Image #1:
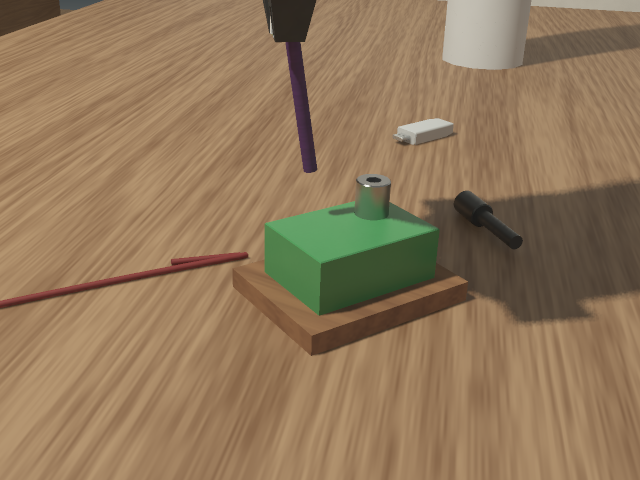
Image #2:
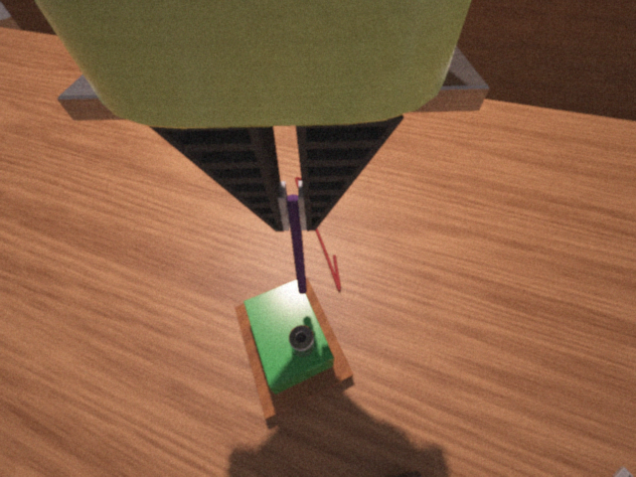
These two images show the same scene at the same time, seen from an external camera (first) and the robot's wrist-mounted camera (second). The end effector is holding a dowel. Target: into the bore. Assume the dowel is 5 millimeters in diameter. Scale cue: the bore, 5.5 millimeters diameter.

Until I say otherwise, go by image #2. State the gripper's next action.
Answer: Tilt the dowel's tail end 9° to the near side, pivoting on its bottom. Shift the dowel 5 mm left and 23 mm to the near side. Then push it straight in.
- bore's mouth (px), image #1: [373, 179]
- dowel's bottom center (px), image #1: [310, 170]
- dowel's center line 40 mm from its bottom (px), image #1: [295, 58]
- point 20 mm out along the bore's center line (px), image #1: [377, 126]
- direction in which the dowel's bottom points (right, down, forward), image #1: [0.12, 0.88, 0.46]
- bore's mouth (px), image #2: [301, 337]
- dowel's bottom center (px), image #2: [302, 290]
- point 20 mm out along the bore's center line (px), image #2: [298, 323]
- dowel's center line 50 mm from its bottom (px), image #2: [295, 220]
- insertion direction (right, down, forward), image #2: [0.02, 0.59, 0.81]
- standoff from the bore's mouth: 4 mm
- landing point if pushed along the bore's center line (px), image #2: [302, 294]
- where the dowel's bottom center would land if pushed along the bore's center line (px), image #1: [310, 182]
